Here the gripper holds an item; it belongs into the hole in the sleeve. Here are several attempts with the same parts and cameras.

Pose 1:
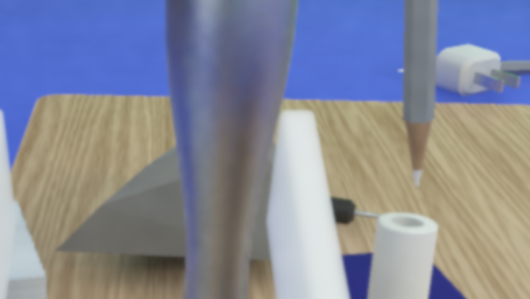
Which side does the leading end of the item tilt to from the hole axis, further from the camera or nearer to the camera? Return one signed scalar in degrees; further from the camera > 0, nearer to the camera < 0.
4

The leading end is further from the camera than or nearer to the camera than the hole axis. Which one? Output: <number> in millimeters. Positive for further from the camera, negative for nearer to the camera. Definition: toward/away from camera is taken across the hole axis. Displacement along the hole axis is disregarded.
-2.6

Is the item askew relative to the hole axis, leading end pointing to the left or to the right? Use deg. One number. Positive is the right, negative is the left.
6
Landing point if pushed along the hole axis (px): [411, 225]

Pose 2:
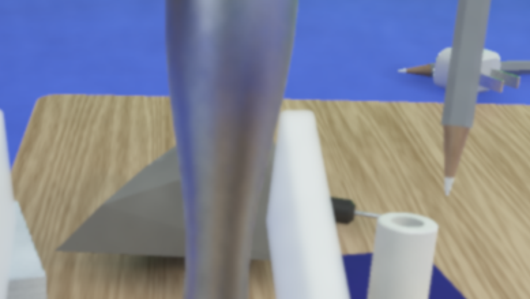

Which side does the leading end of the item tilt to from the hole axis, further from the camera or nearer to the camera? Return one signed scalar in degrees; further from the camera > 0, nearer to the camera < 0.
-14

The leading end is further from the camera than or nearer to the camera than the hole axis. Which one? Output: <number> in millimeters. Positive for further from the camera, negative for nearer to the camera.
-1.3

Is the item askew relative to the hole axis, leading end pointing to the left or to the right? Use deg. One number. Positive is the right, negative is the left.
0
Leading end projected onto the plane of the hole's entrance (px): [442, 228]

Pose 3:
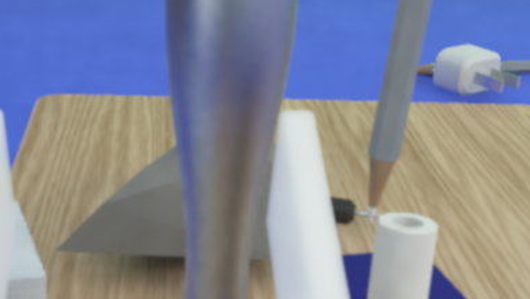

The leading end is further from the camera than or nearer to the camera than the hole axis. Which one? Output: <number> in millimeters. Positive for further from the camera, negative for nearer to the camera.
-6.7

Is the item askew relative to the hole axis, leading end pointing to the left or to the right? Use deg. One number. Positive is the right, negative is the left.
-4
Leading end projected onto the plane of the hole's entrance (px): [369, 225]

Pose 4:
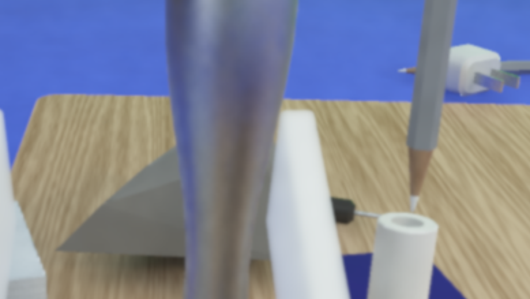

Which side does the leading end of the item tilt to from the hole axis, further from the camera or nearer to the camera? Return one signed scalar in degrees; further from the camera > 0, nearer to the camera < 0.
0

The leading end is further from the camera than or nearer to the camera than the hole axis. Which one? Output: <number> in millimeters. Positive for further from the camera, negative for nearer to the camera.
4.2

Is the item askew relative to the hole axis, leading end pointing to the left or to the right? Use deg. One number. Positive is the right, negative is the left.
0
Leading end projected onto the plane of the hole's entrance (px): [411, 217]

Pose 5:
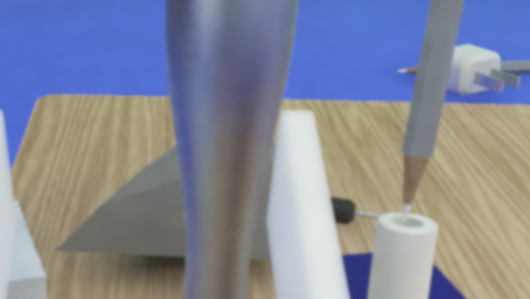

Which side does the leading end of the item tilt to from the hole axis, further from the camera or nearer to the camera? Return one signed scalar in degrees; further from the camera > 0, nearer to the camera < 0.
-2

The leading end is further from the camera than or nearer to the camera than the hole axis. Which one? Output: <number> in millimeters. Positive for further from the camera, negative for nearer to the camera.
-3.8

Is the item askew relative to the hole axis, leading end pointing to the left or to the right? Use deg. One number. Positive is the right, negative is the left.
-3
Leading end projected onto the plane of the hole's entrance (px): [403, 225]

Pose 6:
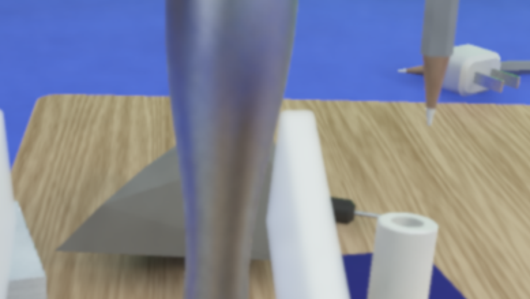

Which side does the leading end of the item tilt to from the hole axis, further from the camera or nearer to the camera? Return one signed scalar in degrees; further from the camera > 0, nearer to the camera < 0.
0

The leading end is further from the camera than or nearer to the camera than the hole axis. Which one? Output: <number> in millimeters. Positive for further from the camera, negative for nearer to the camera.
-4.4

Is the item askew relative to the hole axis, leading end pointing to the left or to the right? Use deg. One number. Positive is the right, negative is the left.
2
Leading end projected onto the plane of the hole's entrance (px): [415, 228]

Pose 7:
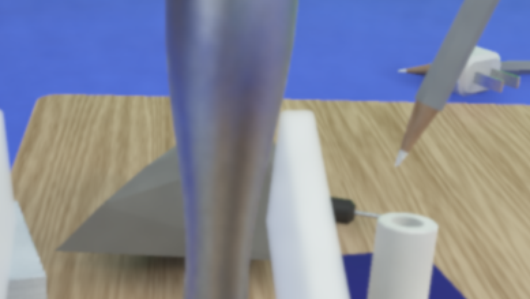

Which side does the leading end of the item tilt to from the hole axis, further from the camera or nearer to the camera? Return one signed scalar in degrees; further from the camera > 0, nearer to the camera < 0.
-9

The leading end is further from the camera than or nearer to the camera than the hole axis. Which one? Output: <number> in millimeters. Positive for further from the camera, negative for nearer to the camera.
2.4

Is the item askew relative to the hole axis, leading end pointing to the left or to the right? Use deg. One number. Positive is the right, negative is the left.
-20
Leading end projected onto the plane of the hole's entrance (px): [389, 216]

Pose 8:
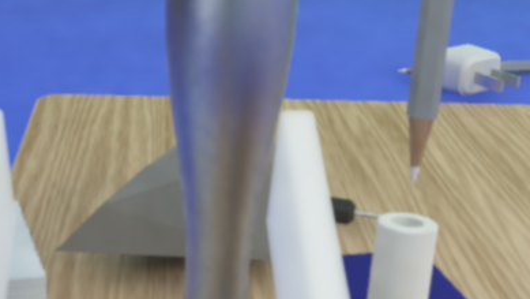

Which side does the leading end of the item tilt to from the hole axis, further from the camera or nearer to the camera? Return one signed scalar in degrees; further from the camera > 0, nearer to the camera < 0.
0

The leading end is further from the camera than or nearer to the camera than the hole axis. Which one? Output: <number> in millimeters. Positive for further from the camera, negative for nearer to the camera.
0.0

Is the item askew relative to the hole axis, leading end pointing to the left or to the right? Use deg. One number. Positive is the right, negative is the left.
0
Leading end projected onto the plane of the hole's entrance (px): [407, 221]
